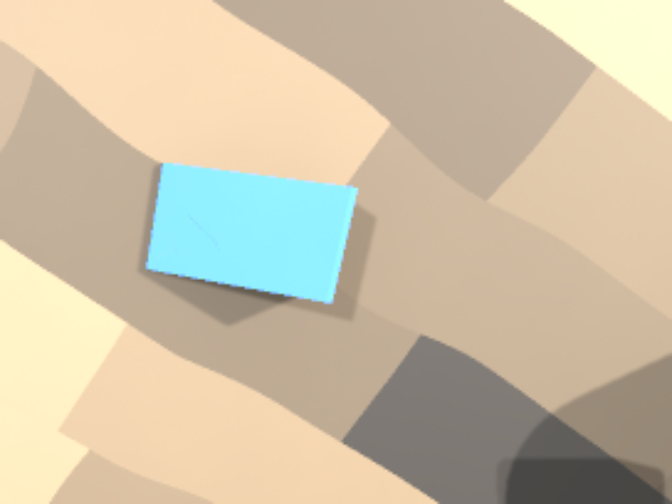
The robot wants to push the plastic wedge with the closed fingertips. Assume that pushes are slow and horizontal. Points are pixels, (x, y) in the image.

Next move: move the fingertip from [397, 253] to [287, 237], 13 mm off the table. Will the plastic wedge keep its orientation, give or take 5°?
Yes

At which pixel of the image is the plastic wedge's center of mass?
[265, 233]

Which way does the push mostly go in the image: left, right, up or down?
left
